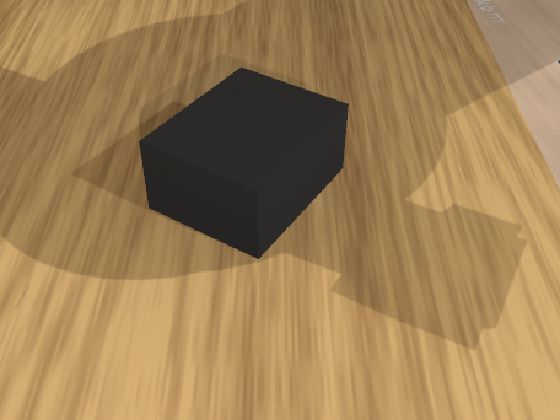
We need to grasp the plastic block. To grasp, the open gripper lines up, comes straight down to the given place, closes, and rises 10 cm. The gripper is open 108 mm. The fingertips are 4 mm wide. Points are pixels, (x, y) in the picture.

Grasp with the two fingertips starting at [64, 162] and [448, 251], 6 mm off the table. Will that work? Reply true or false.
true
